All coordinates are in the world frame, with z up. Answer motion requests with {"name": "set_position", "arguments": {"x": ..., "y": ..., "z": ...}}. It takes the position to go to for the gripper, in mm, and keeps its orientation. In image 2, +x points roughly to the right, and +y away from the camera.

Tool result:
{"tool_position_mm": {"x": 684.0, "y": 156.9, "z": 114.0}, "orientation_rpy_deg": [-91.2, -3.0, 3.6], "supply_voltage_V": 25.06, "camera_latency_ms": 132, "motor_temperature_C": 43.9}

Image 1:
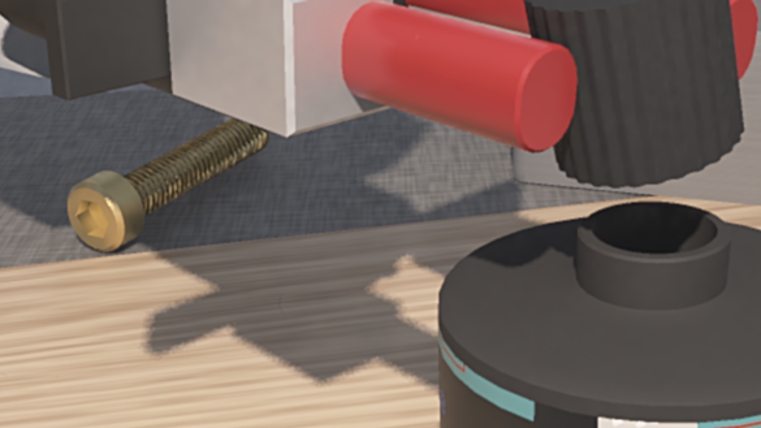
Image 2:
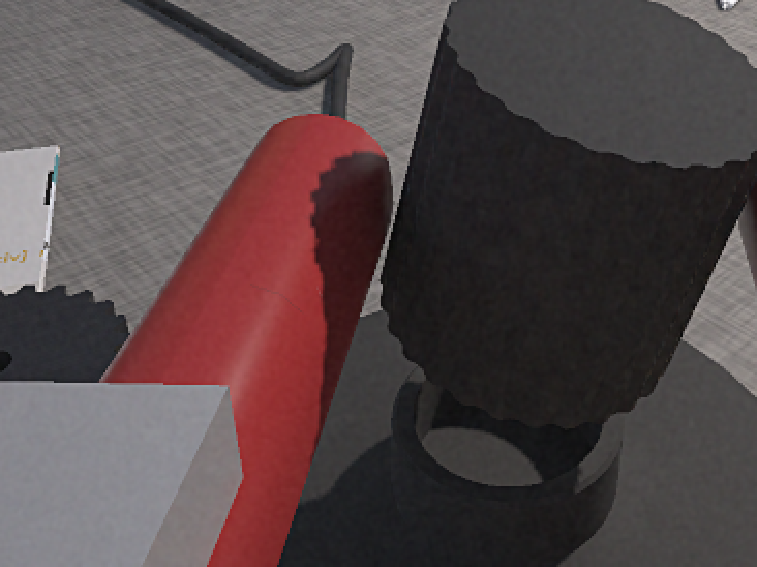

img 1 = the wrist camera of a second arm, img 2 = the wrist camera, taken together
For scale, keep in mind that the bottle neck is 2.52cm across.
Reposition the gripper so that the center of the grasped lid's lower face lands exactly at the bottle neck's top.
{"name": "set_position", "arguments": {"x": 682.6, "y": 158.1, "z": 98.6}}

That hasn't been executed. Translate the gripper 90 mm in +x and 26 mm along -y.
{"name": "set_position", "arguments": {"x": 774.0, "y": 130.9, "z": 114.0}}
